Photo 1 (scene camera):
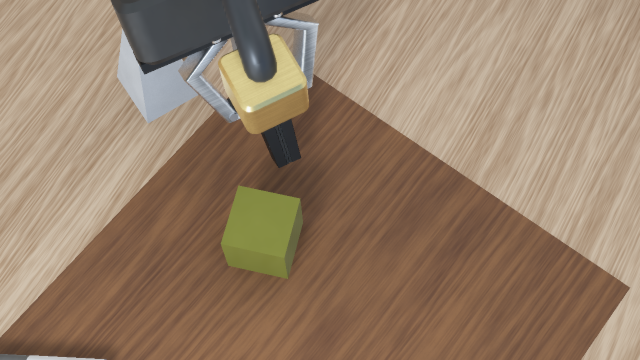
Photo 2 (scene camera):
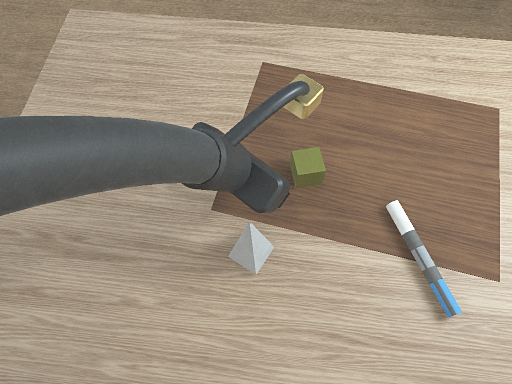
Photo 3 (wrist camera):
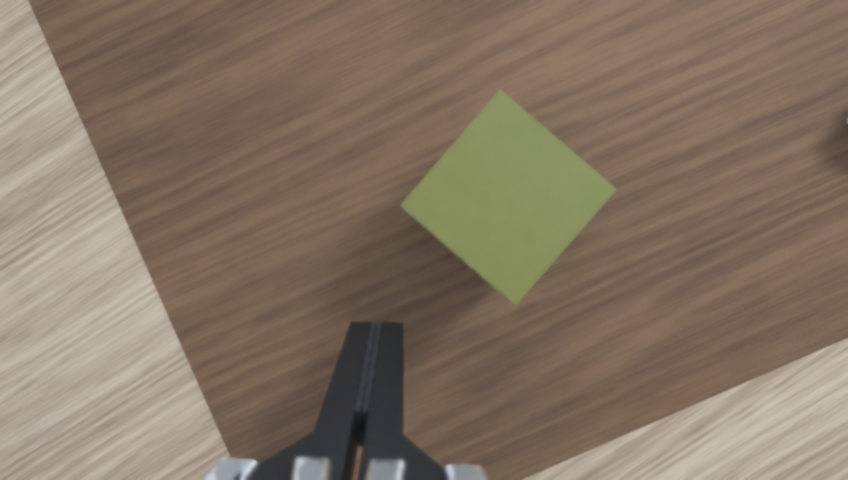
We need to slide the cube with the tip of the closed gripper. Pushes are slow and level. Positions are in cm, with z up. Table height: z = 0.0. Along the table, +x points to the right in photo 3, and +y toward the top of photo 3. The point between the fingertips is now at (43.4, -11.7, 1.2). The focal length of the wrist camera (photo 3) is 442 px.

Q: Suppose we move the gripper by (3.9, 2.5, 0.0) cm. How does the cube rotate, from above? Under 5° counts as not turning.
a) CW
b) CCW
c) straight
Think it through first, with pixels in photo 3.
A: The push goes from (377, 339) to (518, 251).
In photo 3, it goes mostly right.
The center of mass is at (496, 203).
The push's line passes below the center of mass.
Pushing right, below the center of mass, turns it counterclockwise.
Answer: b

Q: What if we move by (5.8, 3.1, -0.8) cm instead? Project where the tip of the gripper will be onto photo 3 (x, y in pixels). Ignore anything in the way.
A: (579, 226)

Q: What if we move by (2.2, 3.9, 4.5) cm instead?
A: (470, 173)
